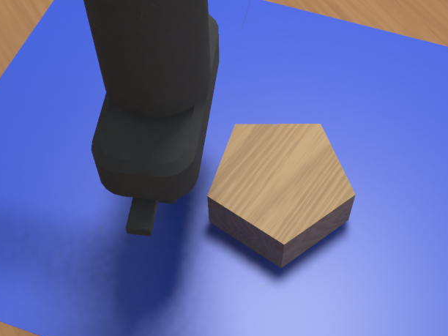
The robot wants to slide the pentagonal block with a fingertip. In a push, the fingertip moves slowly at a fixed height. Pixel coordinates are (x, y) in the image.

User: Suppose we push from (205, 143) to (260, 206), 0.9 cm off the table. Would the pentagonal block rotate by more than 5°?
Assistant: Yes.
